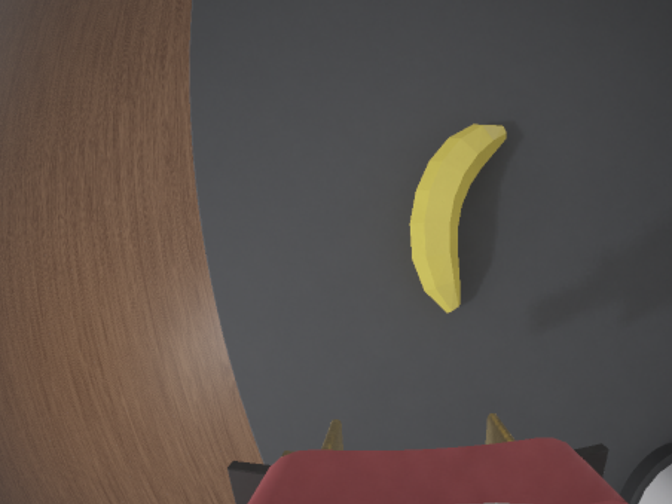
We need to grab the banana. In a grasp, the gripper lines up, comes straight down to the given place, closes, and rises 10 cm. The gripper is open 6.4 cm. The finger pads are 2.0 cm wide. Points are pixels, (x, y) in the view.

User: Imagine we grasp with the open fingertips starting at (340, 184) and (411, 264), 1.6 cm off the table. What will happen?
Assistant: A finger hits the banana on the way in.
